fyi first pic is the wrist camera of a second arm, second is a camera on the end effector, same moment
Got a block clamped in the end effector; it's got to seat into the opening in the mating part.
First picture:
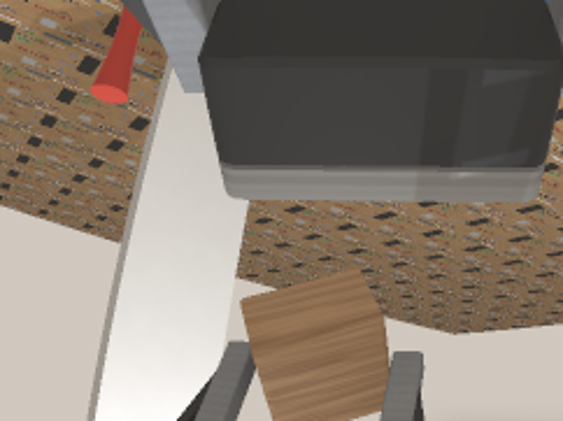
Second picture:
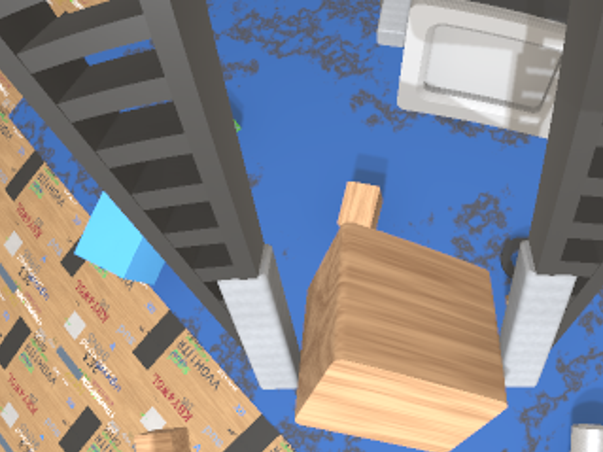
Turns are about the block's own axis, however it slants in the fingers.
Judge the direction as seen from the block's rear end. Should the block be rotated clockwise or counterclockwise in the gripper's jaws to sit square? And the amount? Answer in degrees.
Counterclockwise, 26°
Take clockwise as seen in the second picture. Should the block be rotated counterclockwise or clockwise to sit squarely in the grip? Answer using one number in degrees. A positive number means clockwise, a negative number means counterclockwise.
-26
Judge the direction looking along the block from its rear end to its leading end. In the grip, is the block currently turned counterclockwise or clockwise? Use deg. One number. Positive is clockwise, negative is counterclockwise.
26
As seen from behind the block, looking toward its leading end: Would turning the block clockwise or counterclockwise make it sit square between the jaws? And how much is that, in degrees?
Counterclockwise, 26°
